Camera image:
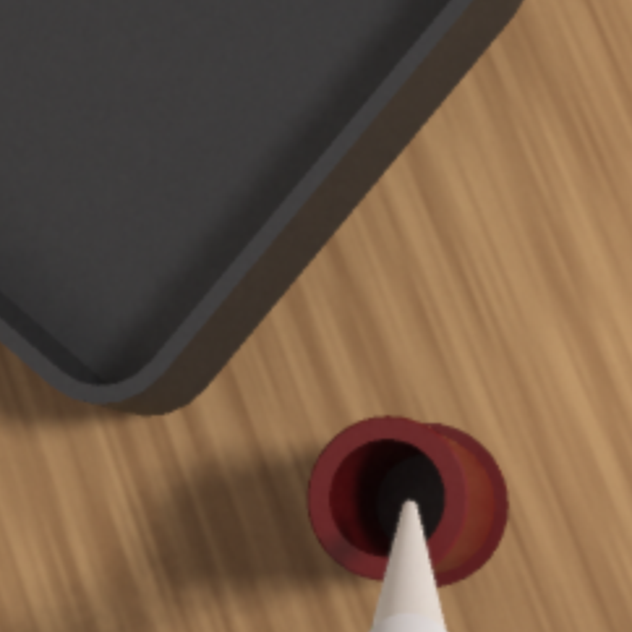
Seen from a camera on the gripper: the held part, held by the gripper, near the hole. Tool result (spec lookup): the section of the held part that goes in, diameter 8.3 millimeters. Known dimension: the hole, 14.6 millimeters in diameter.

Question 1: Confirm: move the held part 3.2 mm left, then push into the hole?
Not yet. Tilt the held part's back end 6° left and 21° up in the image, pivoting on its leading end. Then make that move, and push it straight in.
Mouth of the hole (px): x=387, y=497
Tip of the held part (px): x=409, y=507
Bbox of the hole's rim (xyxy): [329, 438, 445, 557]
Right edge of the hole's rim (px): x=445, y=497
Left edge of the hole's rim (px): x=329, y=497
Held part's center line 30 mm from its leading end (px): x=408, y=607
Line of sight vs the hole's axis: 8°
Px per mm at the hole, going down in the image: 8.1
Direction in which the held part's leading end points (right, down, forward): [0.01, -0.20, 0.98]
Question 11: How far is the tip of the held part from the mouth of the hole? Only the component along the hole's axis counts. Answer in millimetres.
Unclear from nearly end-on: about 0 to 21 mm. A side view would help.
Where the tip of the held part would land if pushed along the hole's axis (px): x=412, y=507
